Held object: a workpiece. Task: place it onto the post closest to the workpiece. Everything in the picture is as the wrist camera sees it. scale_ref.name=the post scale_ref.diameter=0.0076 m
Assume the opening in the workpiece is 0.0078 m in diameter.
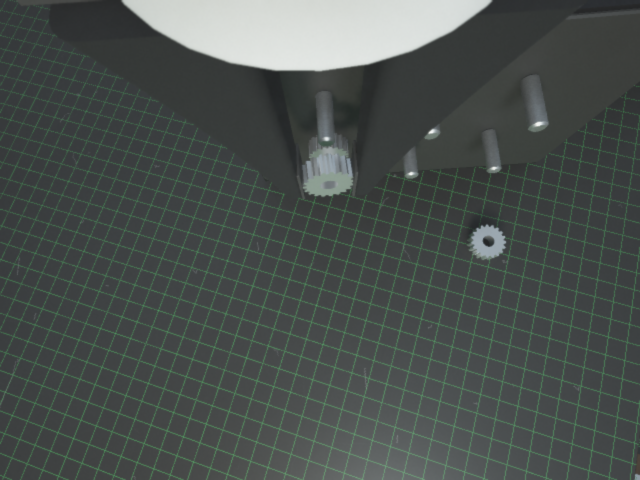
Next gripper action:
Tilt the workpiece's rear end 4° left and 5° farther from the camera, pivoting on its leading end. Move the workpiece 0.5 mm right and 2.0 mm closer to the camera. Then slide it straight on.

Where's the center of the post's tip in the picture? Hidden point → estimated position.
[326, 143]

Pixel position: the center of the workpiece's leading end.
[326, 167]

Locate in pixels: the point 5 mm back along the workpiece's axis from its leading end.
[328, 177]

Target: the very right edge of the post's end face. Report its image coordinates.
[333, 143]

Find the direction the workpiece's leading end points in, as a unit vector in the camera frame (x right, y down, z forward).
[-0.12, -0.95, 0.30]

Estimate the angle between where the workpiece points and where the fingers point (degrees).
85

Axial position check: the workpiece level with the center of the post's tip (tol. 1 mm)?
no

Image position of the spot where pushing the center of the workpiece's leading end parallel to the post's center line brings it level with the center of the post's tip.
[325, 145]
